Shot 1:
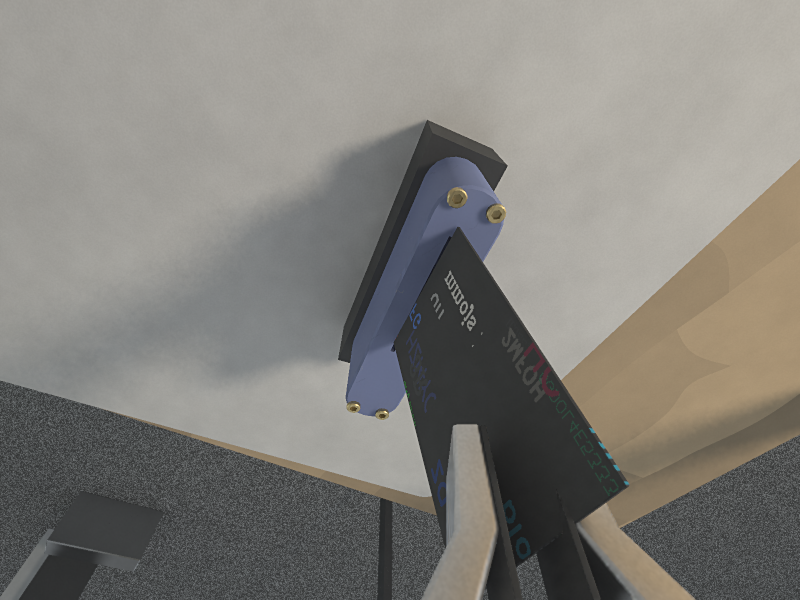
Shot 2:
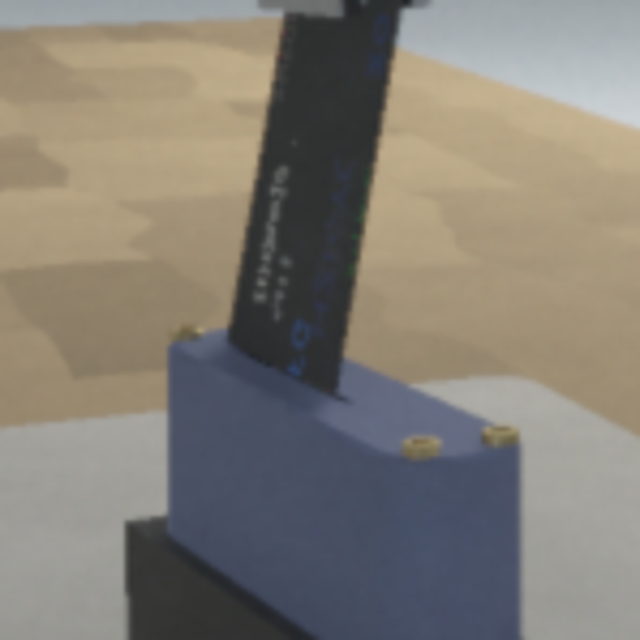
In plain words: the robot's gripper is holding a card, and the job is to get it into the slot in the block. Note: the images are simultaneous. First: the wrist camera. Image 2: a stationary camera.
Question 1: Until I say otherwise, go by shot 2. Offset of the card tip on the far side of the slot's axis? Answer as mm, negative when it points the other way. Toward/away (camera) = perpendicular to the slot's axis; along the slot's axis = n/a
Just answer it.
4
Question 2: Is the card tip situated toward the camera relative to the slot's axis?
No
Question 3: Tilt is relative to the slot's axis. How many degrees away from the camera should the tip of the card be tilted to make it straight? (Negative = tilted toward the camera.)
4°
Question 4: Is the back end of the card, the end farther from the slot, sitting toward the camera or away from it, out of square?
Away from it
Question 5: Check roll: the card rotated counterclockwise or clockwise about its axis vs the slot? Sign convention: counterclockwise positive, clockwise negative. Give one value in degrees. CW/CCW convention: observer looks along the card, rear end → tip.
-2
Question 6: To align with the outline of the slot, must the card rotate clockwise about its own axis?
No
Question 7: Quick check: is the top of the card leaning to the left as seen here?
No.
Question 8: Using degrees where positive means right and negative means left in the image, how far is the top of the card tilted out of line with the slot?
10°
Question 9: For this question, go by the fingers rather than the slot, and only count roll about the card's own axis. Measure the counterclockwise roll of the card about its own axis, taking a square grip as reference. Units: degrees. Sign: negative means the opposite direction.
-24
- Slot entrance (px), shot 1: x=418, y=300
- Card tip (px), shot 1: x=423, y=290
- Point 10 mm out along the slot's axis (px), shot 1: x=420, y=316
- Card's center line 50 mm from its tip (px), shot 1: x=467, y=403
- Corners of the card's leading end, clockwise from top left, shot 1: x=455, y=229, x=457, y=230, x=396, y=340, x=394, y=339
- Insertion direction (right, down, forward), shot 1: [-0.01, -0.56, 0.83]
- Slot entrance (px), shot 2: x=289, y=373
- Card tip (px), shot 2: x=278, y=368
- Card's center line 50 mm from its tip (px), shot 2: x=326, y=92
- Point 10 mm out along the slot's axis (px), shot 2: x=289, y=317
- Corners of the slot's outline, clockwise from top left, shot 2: x=230, y=348, x=239, y=347, x=355, y=402, x=345, y=403
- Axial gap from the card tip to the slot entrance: 0 mm
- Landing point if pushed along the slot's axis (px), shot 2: x=278, y=369
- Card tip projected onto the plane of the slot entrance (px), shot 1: x=423, y=289
